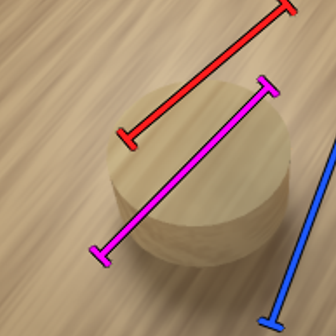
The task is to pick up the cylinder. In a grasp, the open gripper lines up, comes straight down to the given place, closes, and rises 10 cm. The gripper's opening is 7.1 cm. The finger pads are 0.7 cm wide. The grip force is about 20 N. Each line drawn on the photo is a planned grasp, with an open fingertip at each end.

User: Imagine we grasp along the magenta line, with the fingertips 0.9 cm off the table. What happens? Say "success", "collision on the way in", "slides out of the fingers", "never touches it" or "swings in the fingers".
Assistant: success
